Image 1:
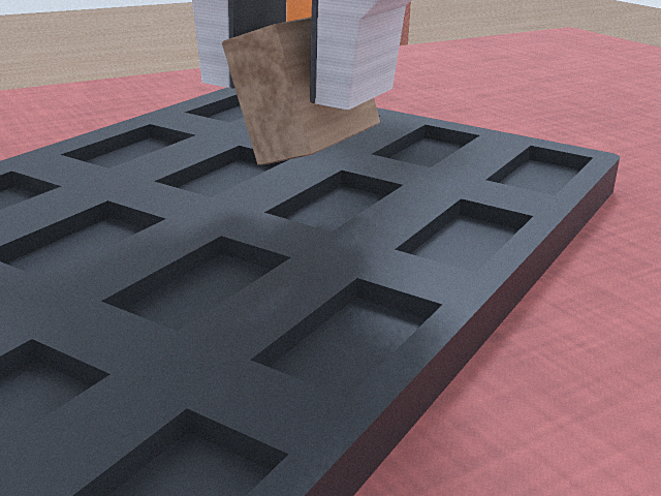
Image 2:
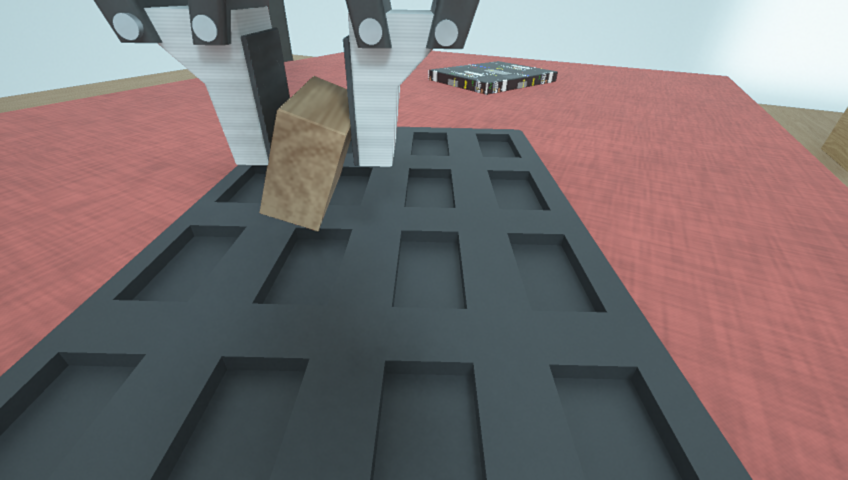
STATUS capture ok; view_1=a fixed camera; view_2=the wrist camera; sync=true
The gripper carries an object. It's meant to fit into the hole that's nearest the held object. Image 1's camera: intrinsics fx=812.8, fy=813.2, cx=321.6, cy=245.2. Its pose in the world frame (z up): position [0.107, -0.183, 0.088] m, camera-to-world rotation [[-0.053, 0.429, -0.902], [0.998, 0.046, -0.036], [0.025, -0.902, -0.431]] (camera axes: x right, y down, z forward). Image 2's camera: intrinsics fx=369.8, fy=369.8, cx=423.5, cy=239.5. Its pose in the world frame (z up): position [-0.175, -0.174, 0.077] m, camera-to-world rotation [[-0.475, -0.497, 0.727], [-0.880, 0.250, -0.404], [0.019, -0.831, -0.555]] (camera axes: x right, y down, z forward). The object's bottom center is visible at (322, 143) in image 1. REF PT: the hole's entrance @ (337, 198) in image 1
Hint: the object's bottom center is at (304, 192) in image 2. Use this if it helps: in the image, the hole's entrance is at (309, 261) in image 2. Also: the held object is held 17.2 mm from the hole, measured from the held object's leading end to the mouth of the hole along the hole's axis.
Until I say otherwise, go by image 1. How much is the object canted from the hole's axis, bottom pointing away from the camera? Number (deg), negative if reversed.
-12.4

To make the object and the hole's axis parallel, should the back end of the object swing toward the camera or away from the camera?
Toward

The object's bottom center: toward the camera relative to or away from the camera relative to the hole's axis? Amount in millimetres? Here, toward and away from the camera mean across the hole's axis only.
Toward, 9.2 mm

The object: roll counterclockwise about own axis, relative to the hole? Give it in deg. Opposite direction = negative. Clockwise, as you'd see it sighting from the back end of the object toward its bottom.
+1.9

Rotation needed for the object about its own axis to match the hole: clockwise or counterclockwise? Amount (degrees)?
Clockwise, 1.9°

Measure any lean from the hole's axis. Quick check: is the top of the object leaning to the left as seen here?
Yes.
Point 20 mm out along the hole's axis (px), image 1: (339, 121)
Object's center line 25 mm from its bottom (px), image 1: (292, 37)
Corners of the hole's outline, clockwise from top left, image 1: (263, 212), (341, 169), (403, 184), (331, 231)
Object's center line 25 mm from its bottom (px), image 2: (325, 112)
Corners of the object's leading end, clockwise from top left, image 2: (294, 161), (339, 177), (317, 232), (259, 214)
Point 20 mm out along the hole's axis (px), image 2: (297, 200)
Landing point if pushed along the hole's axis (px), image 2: (313, 242)
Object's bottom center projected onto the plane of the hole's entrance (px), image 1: (320, 211)

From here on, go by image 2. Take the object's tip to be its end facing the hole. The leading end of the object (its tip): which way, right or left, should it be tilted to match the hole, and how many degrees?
Right, 19.2°

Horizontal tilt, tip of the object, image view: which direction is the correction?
Right
